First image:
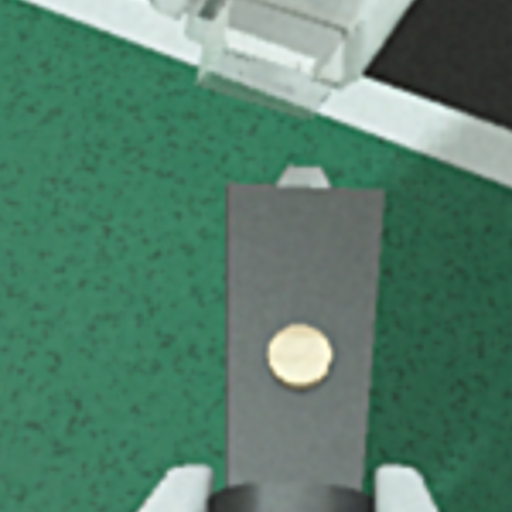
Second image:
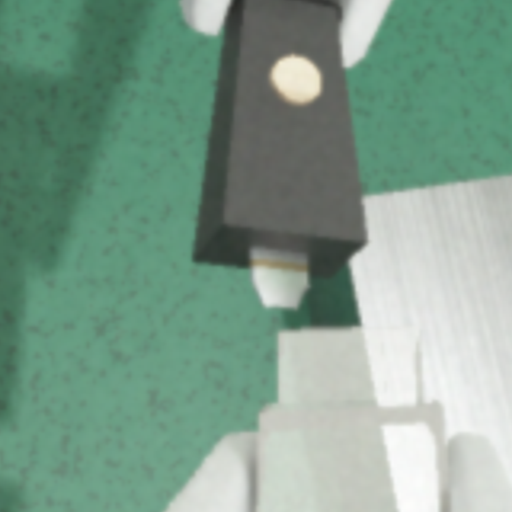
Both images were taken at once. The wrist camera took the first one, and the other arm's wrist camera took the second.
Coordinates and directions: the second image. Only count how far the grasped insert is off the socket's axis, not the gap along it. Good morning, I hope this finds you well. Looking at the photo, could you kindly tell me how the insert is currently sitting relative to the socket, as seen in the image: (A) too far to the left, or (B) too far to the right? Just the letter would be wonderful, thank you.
A
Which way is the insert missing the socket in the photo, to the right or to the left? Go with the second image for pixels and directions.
It's missing it to the left.
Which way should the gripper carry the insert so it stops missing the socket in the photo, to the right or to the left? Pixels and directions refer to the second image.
It should carry it to the right.
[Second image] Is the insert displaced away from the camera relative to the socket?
Yes
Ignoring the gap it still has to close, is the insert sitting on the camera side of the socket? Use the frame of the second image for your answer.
No
